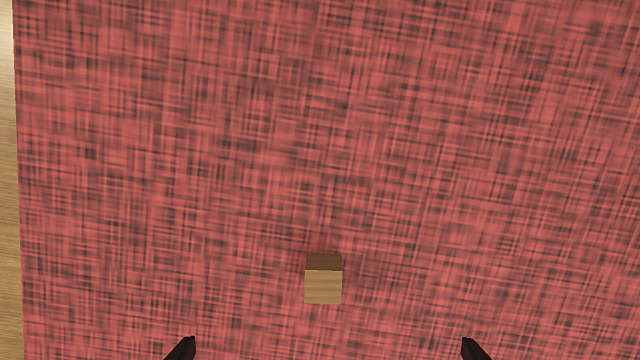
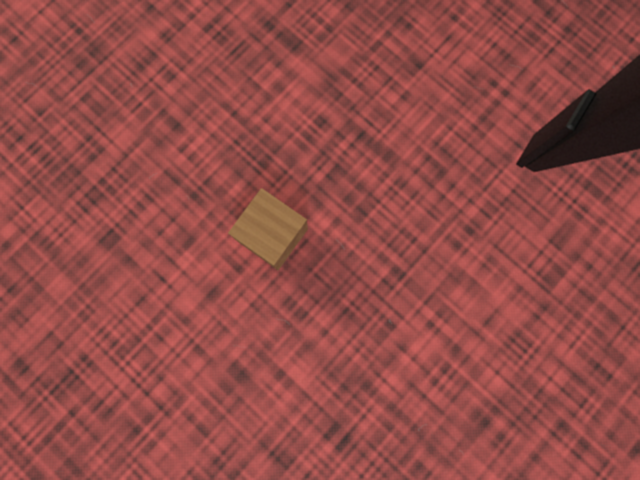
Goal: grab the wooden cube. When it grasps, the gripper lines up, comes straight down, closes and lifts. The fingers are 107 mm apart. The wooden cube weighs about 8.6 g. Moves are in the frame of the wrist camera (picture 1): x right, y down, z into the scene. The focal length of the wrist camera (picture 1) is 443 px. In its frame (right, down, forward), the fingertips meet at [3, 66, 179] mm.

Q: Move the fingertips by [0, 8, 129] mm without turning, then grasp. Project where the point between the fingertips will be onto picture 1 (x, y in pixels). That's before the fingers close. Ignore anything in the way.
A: [323, 286]

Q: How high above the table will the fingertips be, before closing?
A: 6 mm

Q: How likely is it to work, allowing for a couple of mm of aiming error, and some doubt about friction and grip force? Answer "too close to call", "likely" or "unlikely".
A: likely
